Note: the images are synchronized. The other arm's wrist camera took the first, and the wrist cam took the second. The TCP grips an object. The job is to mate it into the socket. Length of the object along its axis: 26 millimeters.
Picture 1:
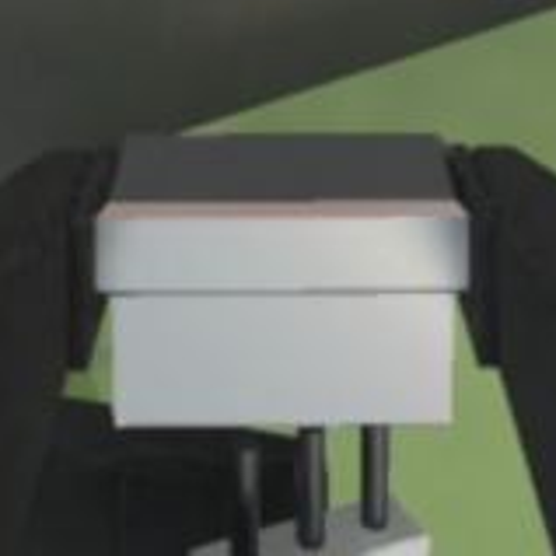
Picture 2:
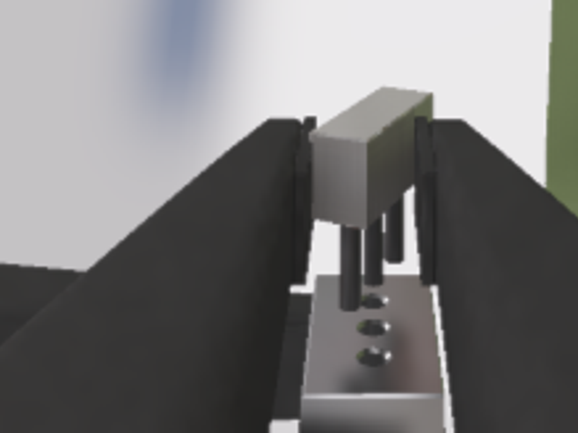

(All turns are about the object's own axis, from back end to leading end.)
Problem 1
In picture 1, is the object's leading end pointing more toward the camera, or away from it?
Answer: toward
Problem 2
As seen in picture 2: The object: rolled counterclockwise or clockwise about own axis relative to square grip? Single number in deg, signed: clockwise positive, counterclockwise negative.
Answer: 24.7
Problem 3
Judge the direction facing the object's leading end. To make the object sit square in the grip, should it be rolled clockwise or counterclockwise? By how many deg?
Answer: clockwise, 24.7°
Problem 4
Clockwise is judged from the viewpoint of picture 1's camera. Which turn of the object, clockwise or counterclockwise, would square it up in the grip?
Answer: clockwise
